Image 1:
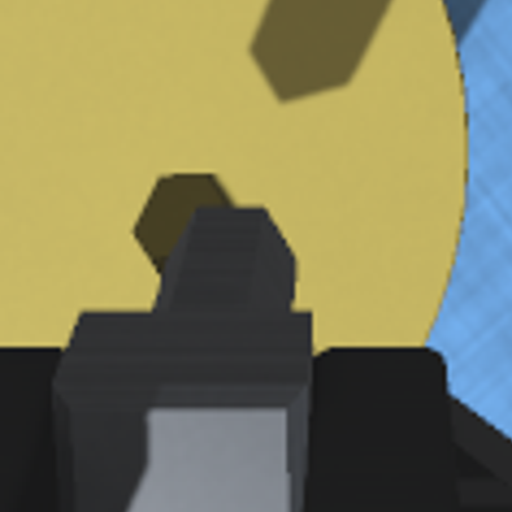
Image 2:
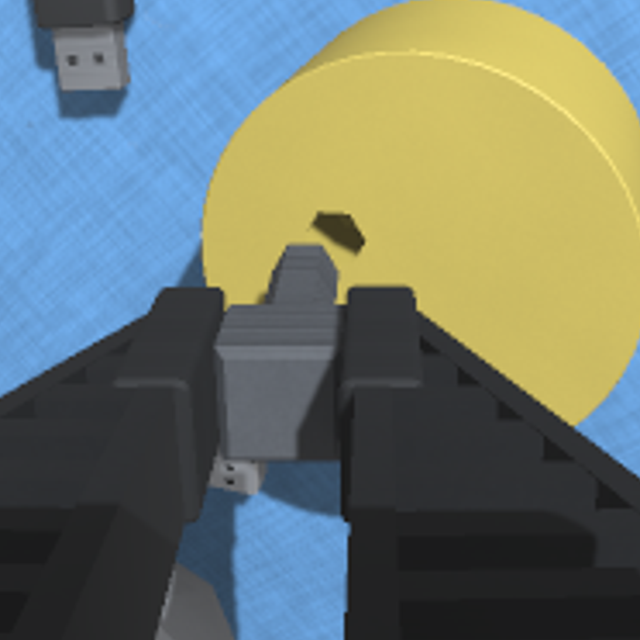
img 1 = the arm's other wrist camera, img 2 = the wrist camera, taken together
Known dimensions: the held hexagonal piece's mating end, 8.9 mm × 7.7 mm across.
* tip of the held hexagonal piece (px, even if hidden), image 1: [233, 258]
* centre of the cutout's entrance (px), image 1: [193, 228]
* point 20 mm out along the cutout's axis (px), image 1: [244, 269]
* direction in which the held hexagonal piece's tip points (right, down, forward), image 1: [0.00, -0.40, 0.91]
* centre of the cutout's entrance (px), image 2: [334, 238]
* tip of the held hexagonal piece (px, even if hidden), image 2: [305, 270]
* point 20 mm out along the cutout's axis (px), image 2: [292, 303]
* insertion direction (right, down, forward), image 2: [0.24, -0.51, 0.82]
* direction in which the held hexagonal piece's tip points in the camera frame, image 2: [0.00, -0.40, 0.91]
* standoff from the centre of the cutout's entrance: 11.7 mm
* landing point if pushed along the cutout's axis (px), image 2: [329, 234]
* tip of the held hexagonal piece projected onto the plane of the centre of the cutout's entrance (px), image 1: [204, 235]

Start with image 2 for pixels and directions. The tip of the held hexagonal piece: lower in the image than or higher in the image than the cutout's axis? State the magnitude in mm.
higher, 0.5 mm

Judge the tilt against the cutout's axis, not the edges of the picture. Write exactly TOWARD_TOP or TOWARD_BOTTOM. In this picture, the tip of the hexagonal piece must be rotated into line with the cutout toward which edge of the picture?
TOWARD_TOP

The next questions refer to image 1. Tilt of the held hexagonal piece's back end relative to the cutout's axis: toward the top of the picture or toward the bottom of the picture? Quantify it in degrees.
down, 8°
